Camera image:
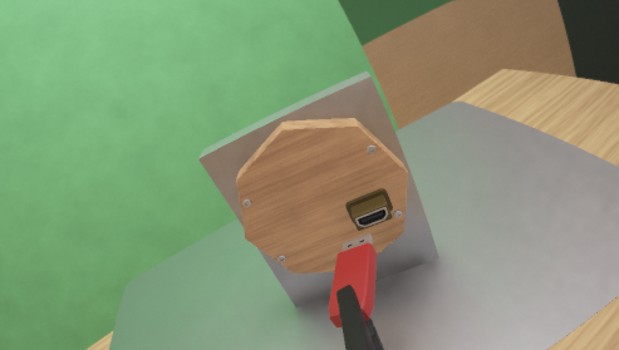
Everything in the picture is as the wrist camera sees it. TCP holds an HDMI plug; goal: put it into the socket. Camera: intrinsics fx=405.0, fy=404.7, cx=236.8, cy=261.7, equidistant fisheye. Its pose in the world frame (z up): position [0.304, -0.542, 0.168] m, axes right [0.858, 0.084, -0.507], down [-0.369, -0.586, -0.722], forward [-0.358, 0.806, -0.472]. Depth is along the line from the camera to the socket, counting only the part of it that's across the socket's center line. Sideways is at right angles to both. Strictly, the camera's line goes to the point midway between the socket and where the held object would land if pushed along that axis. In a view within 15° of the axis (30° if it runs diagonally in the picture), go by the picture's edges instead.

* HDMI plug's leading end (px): (358, 241)
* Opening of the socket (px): (372, 218)
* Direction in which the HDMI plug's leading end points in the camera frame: [0.29, -0.66, 0.69]
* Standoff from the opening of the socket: 16 mm
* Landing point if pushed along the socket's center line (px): (354, 222)
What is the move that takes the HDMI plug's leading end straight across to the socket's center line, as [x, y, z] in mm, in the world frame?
[9.0, -0.5, -1.3]
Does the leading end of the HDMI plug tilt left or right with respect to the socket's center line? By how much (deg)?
Right, 10°
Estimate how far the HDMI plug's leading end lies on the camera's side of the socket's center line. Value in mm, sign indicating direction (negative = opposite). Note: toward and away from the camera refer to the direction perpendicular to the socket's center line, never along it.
0
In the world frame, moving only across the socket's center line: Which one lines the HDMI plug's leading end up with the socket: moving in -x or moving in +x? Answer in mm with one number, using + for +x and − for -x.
9
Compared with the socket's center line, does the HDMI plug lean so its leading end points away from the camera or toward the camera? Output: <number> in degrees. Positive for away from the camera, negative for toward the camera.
-2
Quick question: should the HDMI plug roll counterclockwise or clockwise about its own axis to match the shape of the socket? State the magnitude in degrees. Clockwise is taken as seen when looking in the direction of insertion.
Clockwise, 6°
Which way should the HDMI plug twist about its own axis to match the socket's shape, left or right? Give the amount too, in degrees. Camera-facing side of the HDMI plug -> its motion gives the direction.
Right, 6°
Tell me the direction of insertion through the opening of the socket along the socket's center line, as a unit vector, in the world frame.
[0.06, 1.00, 0.00]
